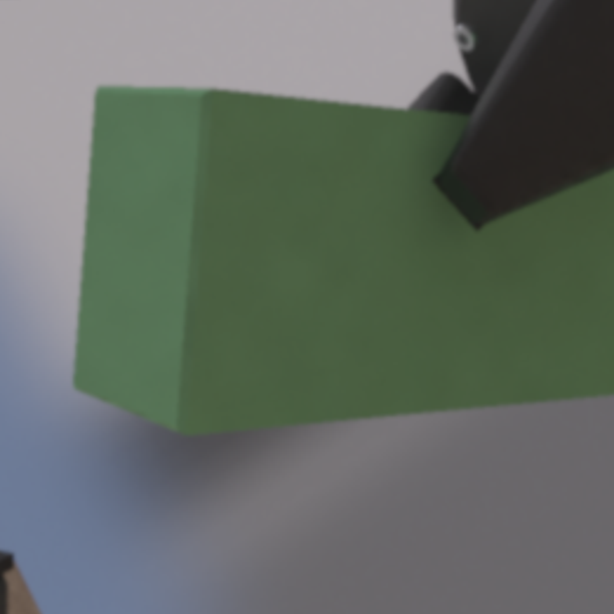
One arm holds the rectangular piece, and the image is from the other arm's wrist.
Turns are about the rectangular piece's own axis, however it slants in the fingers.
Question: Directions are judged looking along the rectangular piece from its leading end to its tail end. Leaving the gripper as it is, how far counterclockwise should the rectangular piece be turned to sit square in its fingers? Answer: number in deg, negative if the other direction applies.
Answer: 28.4
